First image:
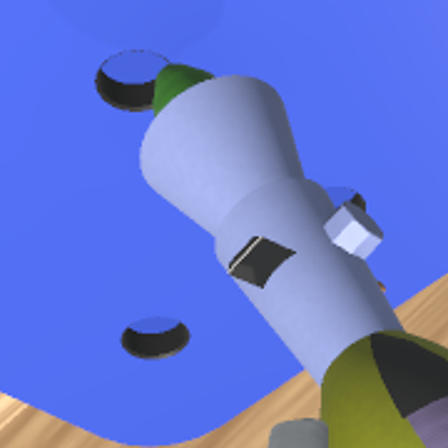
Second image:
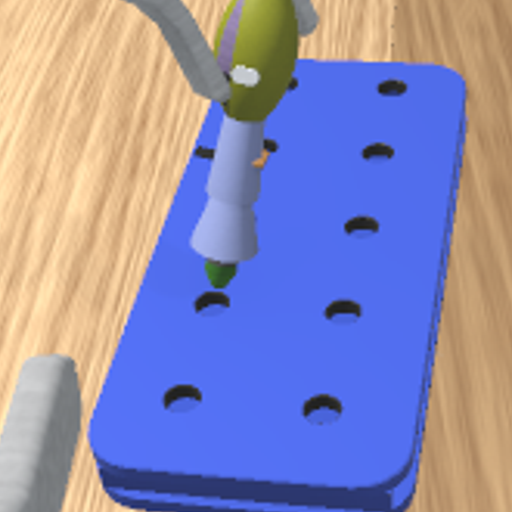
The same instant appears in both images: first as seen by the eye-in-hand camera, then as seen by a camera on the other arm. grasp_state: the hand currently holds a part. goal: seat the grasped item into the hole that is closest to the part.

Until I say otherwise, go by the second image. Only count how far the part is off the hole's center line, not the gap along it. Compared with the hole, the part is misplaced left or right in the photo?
Right
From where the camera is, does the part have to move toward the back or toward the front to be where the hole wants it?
front
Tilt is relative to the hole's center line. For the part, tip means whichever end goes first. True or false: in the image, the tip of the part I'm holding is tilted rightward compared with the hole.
False
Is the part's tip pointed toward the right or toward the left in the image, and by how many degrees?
Toward the left, 16°
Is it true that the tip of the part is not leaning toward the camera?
No
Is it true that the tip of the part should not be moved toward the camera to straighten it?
Yes
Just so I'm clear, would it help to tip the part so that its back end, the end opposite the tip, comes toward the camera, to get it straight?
Yes
